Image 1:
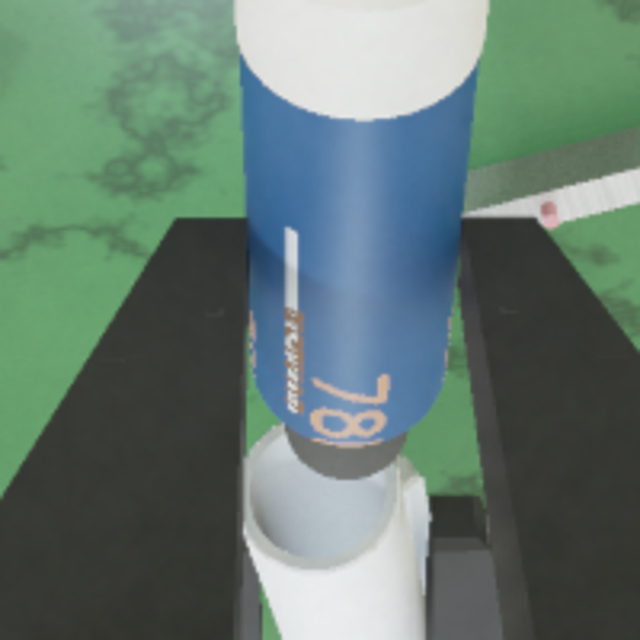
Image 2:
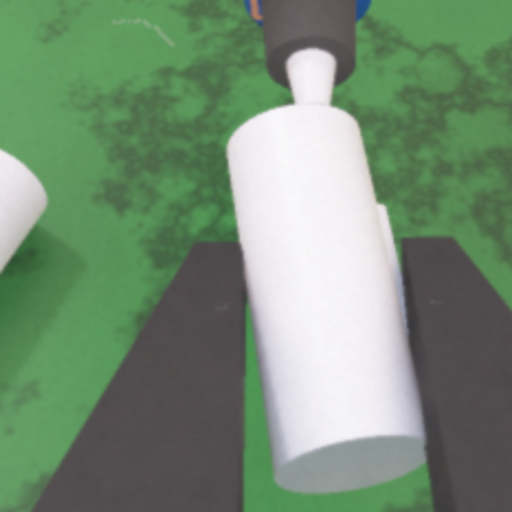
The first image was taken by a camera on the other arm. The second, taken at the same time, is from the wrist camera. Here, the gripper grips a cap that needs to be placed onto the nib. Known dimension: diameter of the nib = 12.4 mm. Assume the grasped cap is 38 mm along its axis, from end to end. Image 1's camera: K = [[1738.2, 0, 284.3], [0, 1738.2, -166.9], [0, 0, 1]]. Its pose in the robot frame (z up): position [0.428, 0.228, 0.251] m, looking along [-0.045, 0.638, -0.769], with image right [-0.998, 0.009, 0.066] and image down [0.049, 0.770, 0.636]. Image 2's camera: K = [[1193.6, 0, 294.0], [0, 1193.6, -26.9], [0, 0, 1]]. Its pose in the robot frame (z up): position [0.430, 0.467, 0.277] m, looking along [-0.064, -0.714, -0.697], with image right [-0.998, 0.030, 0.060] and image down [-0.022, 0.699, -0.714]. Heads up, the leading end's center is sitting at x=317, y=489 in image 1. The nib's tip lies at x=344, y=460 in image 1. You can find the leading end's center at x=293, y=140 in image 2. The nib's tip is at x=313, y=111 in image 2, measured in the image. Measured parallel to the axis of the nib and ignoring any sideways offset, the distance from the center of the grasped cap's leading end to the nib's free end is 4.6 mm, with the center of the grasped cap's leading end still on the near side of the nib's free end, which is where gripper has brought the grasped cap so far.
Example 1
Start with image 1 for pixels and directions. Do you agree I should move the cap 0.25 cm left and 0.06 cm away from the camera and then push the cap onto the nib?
Not yet. That move goes the wrong way. Tilt the cap's tail end 7° left and 3° toward the camera, pivoting on its leading end. Shift the cap 0.25 cm right and 0.06 cm away from the camera. Then push it straight on.

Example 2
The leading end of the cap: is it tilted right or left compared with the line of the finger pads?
Left
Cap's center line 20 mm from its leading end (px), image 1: x=341, y=573
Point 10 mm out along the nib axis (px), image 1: x=343, y=511
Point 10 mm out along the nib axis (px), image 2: x=316, y=181
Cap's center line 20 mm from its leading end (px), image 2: x=322, y=298
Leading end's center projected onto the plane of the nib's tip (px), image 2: x=292, y=109
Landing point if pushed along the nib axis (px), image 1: x=317, y=465

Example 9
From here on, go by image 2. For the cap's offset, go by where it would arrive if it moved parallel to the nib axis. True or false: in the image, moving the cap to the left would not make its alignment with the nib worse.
False

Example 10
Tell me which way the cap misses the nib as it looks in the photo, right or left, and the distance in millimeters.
Left, 2.5 millimeters

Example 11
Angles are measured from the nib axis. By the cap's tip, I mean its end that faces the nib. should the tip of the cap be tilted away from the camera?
yes
